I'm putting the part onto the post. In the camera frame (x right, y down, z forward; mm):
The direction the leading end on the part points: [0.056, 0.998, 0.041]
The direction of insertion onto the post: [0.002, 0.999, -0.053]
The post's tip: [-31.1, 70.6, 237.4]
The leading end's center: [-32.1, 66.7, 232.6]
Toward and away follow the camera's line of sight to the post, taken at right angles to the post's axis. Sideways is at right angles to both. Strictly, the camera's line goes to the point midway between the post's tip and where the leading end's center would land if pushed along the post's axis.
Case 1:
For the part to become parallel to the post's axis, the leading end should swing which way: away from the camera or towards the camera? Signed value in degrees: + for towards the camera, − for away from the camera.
5
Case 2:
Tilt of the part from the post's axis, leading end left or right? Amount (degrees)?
Right, 4 deg
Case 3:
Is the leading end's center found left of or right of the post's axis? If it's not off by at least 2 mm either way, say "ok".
ok
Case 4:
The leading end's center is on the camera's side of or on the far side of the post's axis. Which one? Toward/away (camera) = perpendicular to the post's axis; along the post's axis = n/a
Camera's side
